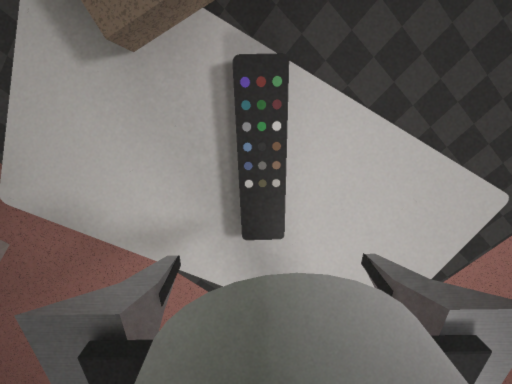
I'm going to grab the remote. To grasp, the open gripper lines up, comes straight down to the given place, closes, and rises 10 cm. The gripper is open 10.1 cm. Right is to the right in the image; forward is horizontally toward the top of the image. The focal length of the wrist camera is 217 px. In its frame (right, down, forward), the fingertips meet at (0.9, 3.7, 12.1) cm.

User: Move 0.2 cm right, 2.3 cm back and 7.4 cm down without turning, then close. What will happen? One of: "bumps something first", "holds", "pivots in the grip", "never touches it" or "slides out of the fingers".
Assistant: never touches it
